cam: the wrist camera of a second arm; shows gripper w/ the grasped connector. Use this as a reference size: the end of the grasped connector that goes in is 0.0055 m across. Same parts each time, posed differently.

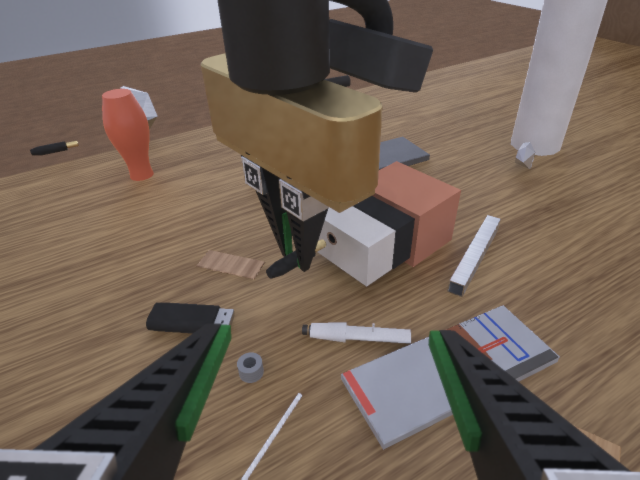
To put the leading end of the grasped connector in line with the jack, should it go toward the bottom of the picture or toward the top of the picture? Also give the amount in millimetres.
0.1 mm down

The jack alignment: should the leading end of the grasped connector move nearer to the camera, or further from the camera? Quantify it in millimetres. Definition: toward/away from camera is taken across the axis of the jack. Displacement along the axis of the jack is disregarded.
0.1 mm further

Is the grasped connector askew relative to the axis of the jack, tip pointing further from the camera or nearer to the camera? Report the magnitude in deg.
0 degrees

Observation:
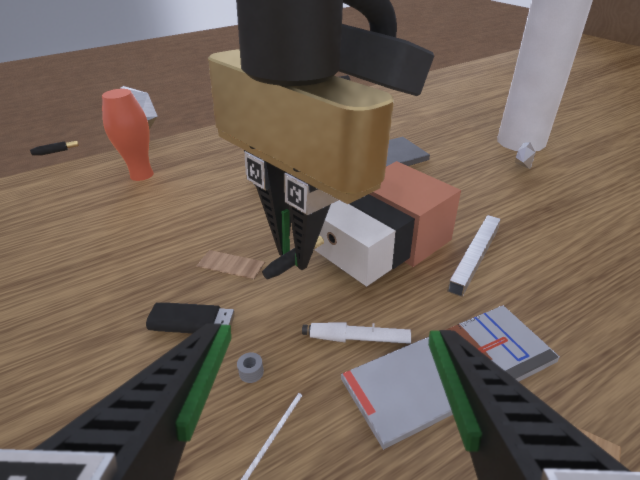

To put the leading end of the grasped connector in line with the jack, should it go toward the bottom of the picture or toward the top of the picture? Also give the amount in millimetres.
2.6 mm down

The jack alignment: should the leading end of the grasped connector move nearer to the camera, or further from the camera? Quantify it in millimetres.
2.8 mm further

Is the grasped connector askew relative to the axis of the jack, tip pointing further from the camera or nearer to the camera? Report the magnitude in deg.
7 degrees nearer

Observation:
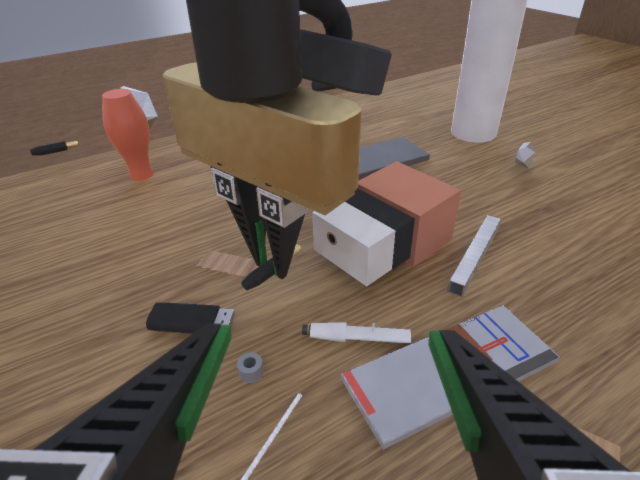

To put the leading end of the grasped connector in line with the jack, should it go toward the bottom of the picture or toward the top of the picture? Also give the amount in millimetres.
5.1 mm down

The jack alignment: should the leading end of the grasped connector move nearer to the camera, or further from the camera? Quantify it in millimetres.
5.1 mm nearer

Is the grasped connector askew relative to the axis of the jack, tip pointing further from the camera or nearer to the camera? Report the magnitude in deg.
2 degrees nearer

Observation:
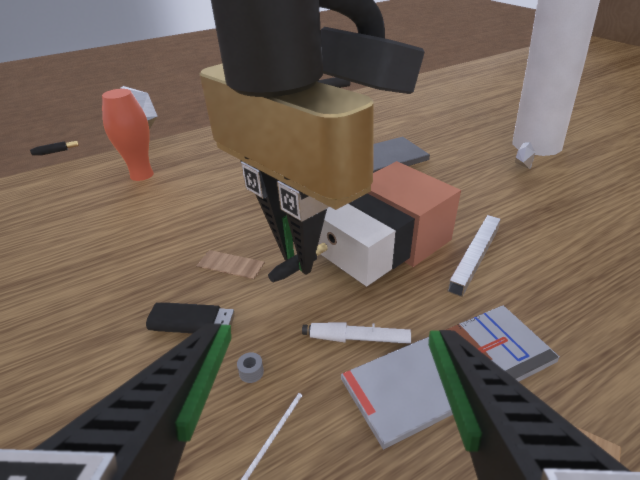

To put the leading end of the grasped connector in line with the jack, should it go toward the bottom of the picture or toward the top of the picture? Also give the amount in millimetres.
2.1 mm up

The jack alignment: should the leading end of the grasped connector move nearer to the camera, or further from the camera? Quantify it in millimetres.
2.3 mm nearer

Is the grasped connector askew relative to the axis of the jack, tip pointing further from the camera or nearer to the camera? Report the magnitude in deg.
0 degrees

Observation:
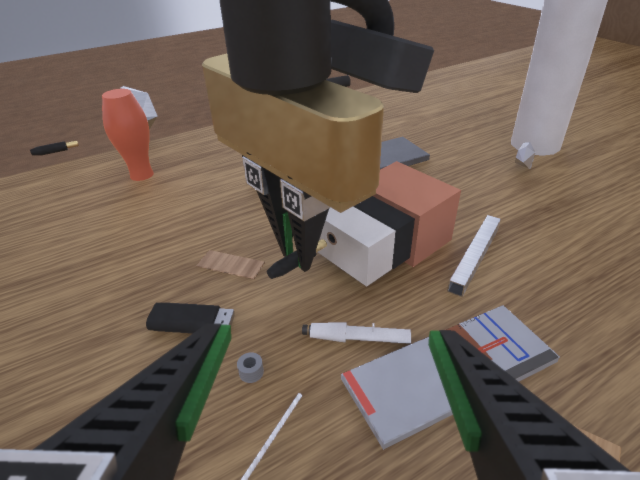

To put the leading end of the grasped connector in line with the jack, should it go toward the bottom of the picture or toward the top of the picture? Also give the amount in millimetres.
0.0 mm

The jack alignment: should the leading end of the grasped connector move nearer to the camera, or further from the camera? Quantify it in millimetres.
0.0 mm

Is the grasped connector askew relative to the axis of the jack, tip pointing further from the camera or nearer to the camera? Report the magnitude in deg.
0 degrees

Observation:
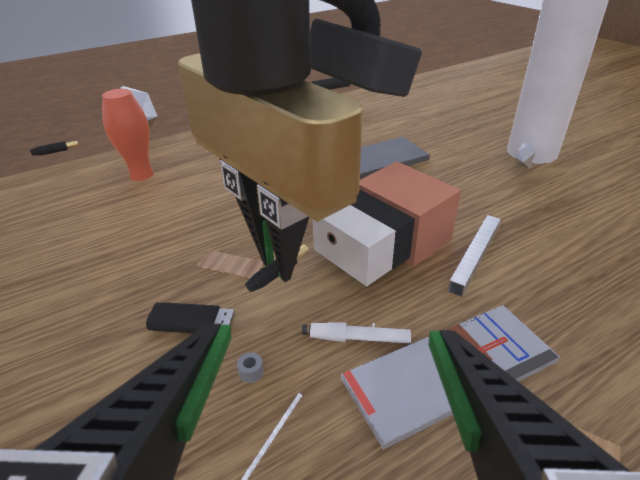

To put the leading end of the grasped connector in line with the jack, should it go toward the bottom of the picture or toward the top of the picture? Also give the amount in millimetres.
2.7 mm down

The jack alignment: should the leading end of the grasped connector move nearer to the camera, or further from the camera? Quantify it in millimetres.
6.4 mm further

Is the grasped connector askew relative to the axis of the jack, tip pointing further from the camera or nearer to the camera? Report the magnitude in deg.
4 degrees nearer

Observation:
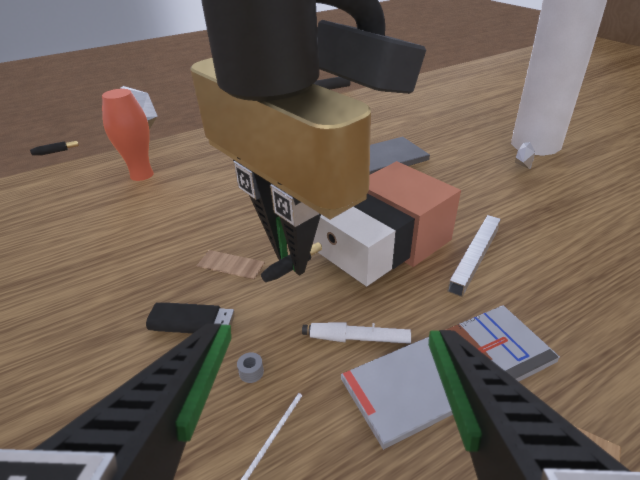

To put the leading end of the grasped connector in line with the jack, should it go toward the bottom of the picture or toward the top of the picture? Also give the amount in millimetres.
0.3 mm up

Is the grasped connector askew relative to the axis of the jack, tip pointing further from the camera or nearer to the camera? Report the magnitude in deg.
0 degrees

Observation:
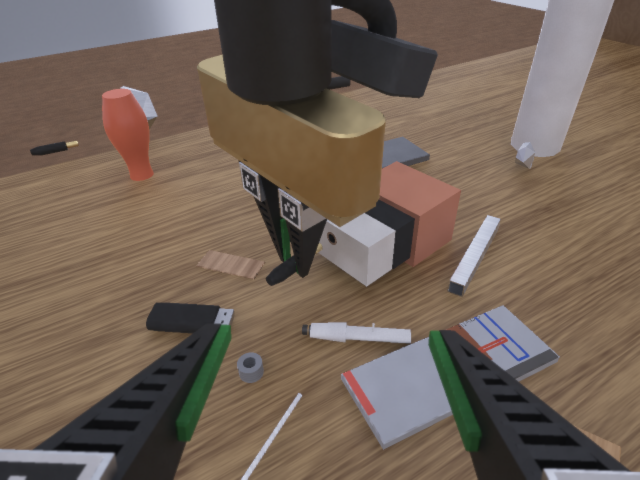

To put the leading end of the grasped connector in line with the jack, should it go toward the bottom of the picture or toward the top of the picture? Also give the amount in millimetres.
0.2 mm up

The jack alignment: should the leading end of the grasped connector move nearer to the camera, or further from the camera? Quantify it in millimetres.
0.2 mm further

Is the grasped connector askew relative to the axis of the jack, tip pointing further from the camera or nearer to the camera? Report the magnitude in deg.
4 degrees further
